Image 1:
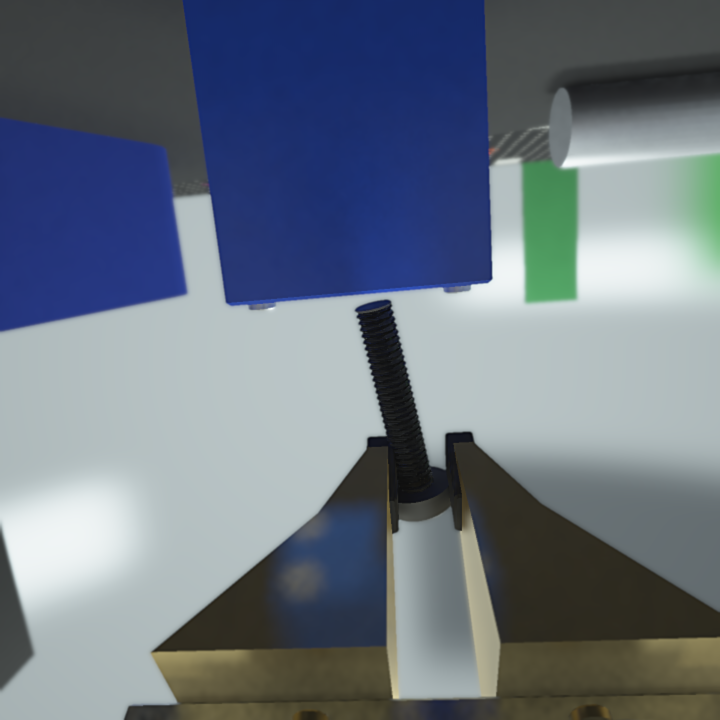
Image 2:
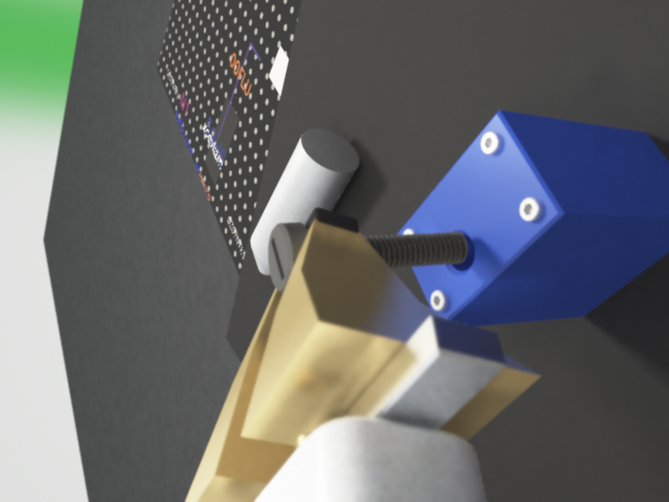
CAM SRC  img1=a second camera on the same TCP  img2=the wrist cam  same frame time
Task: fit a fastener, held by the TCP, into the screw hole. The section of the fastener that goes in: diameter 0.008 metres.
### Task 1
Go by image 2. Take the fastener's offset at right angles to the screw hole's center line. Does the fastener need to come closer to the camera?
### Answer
No.
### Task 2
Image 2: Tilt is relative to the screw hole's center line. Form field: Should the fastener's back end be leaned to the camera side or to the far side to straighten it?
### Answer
The back end should be leaned 9° to the camera side.
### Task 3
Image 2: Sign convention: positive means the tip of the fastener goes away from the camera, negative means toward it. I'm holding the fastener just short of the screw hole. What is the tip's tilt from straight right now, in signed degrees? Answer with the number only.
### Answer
-9
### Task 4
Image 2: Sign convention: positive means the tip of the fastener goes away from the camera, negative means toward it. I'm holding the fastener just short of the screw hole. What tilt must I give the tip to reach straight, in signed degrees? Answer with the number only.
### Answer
9
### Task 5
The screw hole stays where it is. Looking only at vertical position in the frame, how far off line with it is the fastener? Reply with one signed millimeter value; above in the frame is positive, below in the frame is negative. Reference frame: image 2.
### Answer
+1.3 mm
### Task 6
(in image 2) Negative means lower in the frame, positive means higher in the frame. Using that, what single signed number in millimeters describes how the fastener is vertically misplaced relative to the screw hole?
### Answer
+1.3 mm
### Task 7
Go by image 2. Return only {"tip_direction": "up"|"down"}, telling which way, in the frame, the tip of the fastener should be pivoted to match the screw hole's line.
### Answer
{"tip_direction": "down"}
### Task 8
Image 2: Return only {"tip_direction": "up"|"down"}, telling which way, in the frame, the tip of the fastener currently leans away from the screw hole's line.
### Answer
{"tip_direction": "up"}
